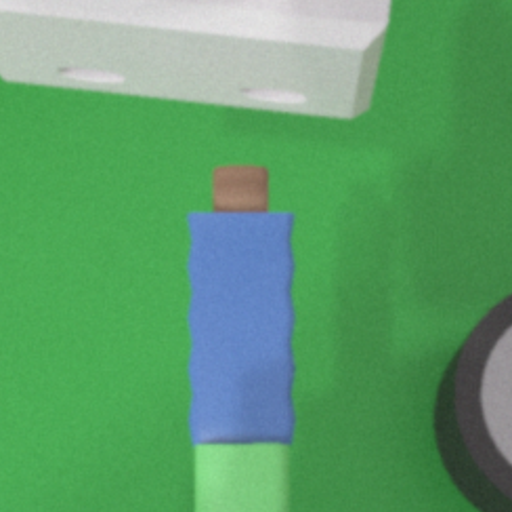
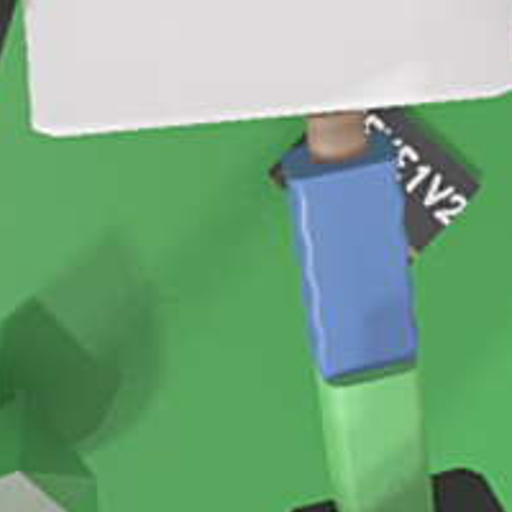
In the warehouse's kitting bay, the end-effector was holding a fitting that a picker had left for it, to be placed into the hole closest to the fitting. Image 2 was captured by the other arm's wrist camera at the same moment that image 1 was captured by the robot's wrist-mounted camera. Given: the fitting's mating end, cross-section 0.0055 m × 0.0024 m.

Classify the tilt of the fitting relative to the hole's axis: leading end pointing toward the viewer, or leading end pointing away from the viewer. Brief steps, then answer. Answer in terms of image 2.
Leading end at [334, 108]
30 mm back along its center line: [367, 374]
If it were straight, that would be at [332, 384]
The difference has a component of 8.5 px away from the viewer
At about 6.53 px/mm, that's 8.5 / 6.53 = 1.3 mm
Its rear end leans asin(1.3 / 30) = 2° that way, so its leading end points toward the viewer
Answer: Toward

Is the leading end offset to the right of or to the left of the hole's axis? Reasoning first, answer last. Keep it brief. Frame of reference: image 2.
Leading end at [334, 108], hole at [359, 29]
Gap along the axis ≈ 7.6 mm
Pushed straight in, it lands at [334, 32]
Its miss has a component of 25.4 px to the left
Scale that way ≈ 11.15 px/mm
Offset = 25.4 / 11.15 = 2.3 mm
Answer: Left

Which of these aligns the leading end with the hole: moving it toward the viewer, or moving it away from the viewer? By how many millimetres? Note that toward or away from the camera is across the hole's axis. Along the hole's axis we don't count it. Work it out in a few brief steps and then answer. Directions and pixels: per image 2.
Image 2: leading end at [334, 108], hole at [359, 29]
Image 1: leading end at [240, 168], hole at [273, 95]
Let g be the gap along the axis, d the offset away from image 2's camera, and s the offset to the right in image 2
s ≈ -2.3 mm
In image 2 it looks 7.2 mm out along the axis: 0.9 g - 0.43 d = 7.2
In image 1 it looks 7.2 mm out along the axis: 0.95 g + 0.3 d - 0.08 s = 7.2
Solving: g = 7.6 mm, d = -0.8 mm
Answer: Away, 0.8 mm

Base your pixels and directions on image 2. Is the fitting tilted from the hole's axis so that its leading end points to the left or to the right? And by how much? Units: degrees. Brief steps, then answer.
Leading end at [334, 108]
30 mm back along its center line: [367, 374]
If it were straight, that would be at [332, 384]
The difference has a component of 34.8 px to the right
At about 10.28 px/mm, that's 34.8 / 10.28 = 3.4 mm
Its rear end leans asin(3.4 / 30) = 7° that way, so its leading end points to the left
Answer: Left, 7 deg

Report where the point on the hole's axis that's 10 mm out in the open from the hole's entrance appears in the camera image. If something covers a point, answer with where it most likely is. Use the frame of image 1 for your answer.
[261, 195]

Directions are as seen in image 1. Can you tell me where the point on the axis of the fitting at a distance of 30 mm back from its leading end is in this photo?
[242, 471]

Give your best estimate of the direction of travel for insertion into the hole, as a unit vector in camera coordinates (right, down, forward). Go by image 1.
[0.11, -0.99, 0.00]

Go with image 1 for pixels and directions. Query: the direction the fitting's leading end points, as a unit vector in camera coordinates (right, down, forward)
[-0.01, -1.00, -0.02]

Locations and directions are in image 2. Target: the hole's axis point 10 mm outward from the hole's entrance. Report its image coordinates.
[358, 128]

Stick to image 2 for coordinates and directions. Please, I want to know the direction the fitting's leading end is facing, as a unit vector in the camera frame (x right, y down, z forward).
[-0.12, -0.93, -0.36]

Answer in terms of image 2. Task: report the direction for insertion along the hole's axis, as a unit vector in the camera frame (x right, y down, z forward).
[-0.01, -0.95, -0.32]

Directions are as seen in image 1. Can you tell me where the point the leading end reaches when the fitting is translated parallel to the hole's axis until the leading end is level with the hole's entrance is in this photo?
[249, 91]

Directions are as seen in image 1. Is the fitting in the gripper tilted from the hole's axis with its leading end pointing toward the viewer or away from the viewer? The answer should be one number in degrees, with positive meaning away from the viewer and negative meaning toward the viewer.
-1
